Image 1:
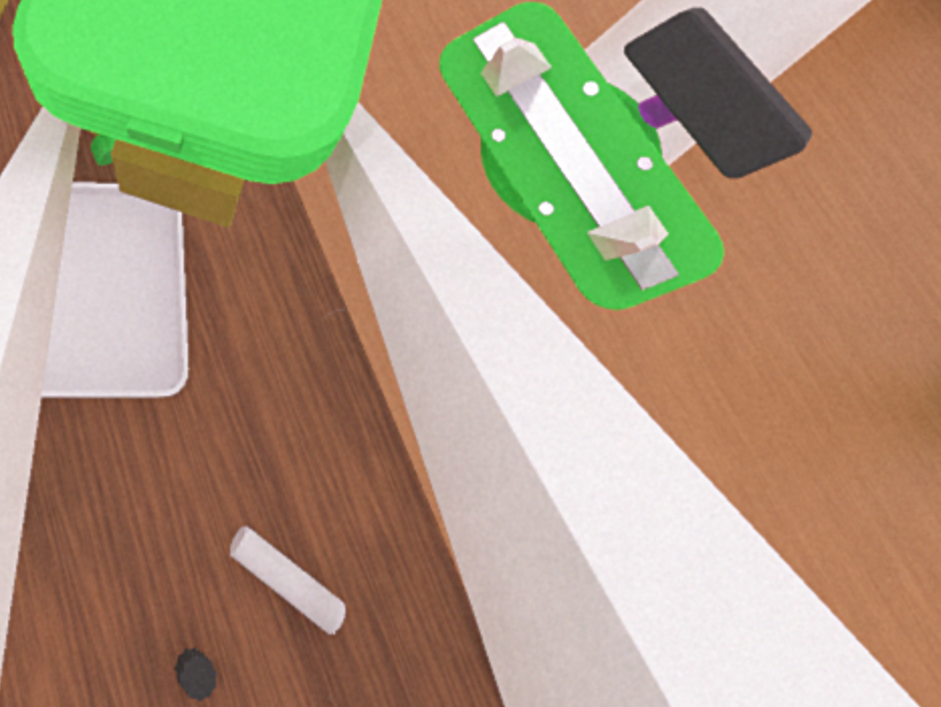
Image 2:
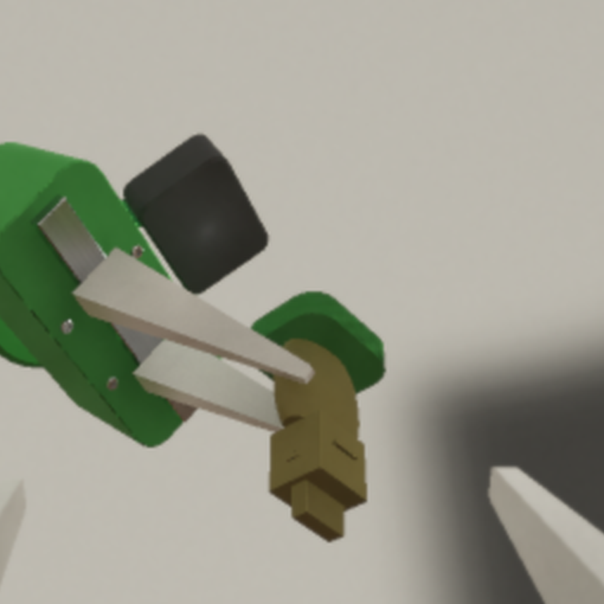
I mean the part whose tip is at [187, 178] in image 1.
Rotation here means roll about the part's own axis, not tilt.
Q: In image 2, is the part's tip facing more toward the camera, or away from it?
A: toward
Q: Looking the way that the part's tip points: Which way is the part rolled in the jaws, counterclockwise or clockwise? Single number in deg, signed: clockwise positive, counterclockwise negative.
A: 19
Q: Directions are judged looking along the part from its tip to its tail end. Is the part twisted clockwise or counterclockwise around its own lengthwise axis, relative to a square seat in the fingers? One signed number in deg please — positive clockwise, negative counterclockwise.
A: -19
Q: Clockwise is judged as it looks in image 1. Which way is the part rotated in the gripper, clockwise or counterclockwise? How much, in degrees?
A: 19 degrees clockwise
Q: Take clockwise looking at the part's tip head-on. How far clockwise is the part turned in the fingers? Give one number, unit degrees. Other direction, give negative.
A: -19
